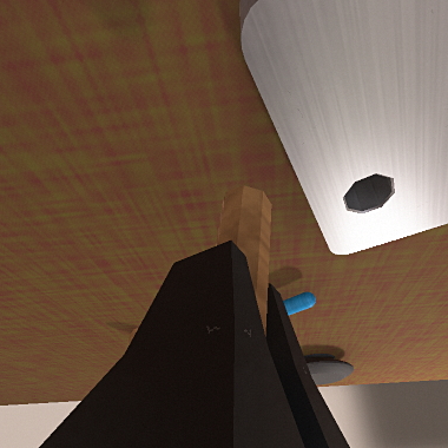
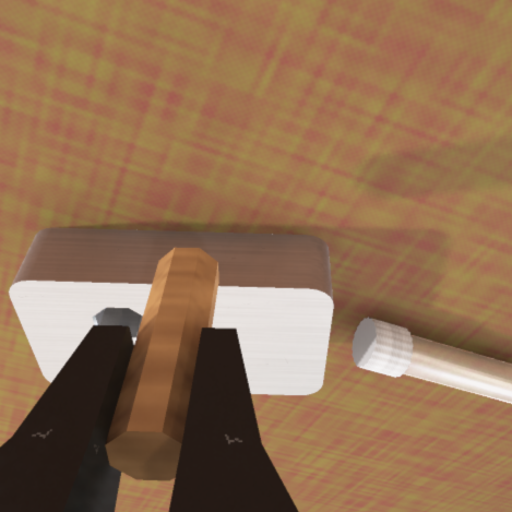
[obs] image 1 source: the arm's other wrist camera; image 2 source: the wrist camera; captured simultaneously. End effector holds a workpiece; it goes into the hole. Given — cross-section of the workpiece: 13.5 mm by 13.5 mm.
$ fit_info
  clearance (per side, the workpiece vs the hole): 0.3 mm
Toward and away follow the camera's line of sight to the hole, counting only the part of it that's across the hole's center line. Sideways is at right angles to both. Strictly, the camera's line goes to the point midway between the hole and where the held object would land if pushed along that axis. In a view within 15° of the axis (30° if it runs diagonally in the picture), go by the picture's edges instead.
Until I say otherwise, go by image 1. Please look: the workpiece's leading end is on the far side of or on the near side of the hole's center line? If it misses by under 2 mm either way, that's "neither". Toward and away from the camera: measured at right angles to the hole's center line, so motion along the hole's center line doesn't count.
near side

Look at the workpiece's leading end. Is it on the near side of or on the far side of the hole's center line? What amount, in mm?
17.8 mm to the near side

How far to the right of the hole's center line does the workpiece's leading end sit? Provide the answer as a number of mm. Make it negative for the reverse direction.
-35.7

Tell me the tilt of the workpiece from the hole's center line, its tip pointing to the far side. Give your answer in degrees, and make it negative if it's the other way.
-1

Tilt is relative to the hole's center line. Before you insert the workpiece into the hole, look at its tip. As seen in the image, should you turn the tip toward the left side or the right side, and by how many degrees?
The left side, 7 degrees

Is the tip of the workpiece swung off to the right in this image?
Yes.
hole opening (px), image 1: (368, 195)
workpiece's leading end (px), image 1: (246, 205)
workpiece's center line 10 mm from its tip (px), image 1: (243, 232)
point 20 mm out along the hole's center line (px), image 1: (387, 242)
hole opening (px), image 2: (121, 324)
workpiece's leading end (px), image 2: (189, 270)
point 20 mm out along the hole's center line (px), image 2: (103, 392)
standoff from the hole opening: 8.0 mm
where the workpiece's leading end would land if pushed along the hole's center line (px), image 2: (193, 245)
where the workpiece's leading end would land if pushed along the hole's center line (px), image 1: (245, 186)
